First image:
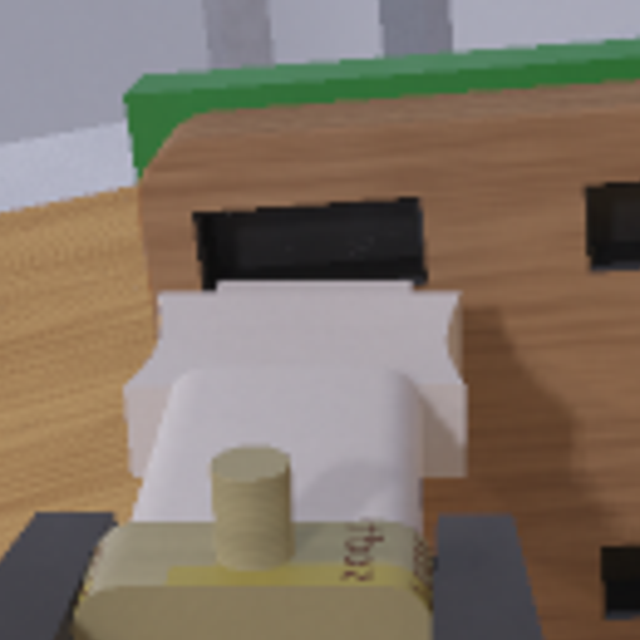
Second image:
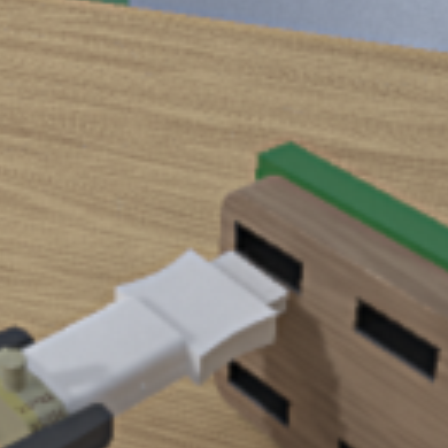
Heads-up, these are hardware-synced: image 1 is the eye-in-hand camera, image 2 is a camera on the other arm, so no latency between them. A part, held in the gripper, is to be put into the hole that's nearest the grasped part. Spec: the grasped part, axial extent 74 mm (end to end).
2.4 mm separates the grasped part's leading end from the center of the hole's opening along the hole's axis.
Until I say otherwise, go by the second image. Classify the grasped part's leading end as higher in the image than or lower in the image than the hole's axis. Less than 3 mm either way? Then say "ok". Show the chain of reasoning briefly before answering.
Tip at (259, 279), hole at (267, 257)
Gap along the axis ≈ 2.4 mm
Pushed straight in, it lands at (266, 276)
Its miss has a component of 16.8 px toward the bottom of the picture
Scale that way ≈ 4.17 px/mm
Offset = 16.8 / 4.17 = 4.0 mm
Answer: Lower

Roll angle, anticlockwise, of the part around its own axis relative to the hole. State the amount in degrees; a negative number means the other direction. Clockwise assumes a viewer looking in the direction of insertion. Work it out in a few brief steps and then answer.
Across its tip, its midline runs from (232, 260) to (286, 299)
Matched to the hole, that would run from (232, 262) to (287, 297)
So it's rolled about 4° clockwise
Answer: -4

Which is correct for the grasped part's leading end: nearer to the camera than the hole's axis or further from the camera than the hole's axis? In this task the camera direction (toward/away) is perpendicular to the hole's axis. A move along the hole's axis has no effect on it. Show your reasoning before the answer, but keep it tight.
The second image: tip at (259, 279), hole at (267, 257)
The first image: tip at (316, 303), hole at (310, 248)
Let g be the gap along the axis, d the offset away from the second image's camera, and s the offset downward in the second image
s ≈ 4.0 mm
In the second image it looks 4.0 mm out along the axis: 0.81 g + 0.59 d - 0.01 s = 4.0
In the first image it looks 5.3 mm out along the axis: 0.29 g + 0.88 d + 0.39 s = 5.3
Solving: g = 2.5 mm, d = 3.4 mm
Answer: Further

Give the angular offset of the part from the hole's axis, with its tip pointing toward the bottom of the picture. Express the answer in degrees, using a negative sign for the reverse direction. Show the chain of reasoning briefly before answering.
Tip at (259, 279)
50 mm back along its center line: (92, 371)
If it were straight, that would be at (88, 357)
The difference has a component of 14.1 px toward the bottom of the picture
At about 4.57 px/mm, that's 14.1 / 4.57 = 3.1 mm
Its rear end leans asin(3.1 / 50) = 4° that way, so its tip points toward the top of the picture
Answer: -4

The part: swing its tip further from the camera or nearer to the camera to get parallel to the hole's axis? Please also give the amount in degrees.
Further, 1°

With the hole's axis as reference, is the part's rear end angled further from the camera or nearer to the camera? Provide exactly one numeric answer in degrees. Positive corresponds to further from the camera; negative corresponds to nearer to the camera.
1
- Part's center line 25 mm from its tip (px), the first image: (301, 400)
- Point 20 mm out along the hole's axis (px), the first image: (292, 306)
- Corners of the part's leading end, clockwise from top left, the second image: (232, 251), (287, 291), (286, 307), (231, 268)
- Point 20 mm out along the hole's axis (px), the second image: (203, 286)
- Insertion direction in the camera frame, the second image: [0.78, -0.35, 0.51]
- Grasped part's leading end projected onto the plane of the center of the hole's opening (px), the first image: (318, 296)

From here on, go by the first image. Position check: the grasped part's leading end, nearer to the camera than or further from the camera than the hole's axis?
Further
